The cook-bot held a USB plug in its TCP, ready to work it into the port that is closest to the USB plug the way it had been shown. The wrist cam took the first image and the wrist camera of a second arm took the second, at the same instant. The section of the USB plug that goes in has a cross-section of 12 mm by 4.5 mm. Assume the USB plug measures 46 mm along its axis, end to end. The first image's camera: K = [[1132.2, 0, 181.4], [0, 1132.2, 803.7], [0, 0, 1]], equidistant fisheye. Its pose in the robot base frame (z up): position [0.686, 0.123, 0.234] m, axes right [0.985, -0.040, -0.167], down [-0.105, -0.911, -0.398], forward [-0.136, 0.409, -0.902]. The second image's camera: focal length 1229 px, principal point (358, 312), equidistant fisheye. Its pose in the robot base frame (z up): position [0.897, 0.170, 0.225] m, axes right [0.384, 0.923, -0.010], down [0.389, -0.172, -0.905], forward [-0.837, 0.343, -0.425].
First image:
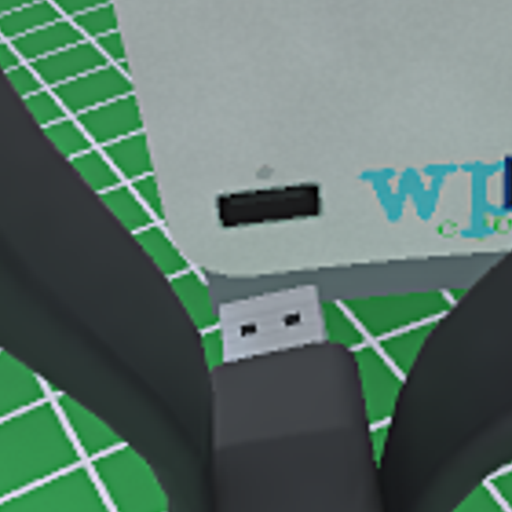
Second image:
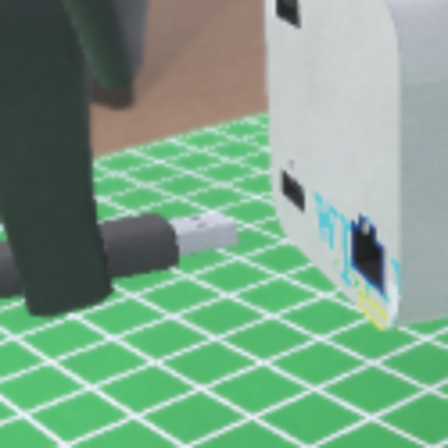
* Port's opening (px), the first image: (269, 205)
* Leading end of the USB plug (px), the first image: (271, 306)
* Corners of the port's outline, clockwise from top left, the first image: (216, 196), (317, 183), (320, 215), (222, 227)
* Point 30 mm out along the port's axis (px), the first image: (294, 364)
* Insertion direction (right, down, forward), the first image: [-0.04, -0.91, 0.41]
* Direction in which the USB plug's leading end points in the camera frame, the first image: [-0.04, -0.92, 0.39]
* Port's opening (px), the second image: (292, 190)
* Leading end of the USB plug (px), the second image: (228, 228)
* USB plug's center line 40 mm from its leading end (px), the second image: (22, 265)
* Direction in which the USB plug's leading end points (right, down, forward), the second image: [0.93, -0.19, 0.33]
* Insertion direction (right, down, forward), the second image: [0.92, -0.17, 0.34]
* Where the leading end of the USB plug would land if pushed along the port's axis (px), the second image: (290, 218)
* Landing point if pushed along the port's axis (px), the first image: (262, 244)

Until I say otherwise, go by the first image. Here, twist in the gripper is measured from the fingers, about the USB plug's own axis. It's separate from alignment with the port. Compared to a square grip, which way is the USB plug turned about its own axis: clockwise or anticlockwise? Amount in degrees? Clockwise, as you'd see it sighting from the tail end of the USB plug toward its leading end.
Anticlockwise, 18 degrees

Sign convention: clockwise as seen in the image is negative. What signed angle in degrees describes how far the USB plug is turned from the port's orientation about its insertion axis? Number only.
8

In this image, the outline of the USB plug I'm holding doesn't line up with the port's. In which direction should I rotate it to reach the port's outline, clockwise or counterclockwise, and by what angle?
Clockwise, 8°.

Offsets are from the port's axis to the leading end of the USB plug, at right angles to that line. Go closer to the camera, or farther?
Closer.

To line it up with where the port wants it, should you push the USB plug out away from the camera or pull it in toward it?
Pull in

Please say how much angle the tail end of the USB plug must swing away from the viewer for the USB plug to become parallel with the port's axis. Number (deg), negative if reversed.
-1

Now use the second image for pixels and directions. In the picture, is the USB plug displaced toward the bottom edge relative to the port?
Yes

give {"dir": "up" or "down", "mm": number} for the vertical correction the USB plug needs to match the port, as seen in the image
{"dir": "up", "mm": 5}

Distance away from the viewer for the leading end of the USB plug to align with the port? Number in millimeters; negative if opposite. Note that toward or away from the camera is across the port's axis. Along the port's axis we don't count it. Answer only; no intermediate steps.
-4
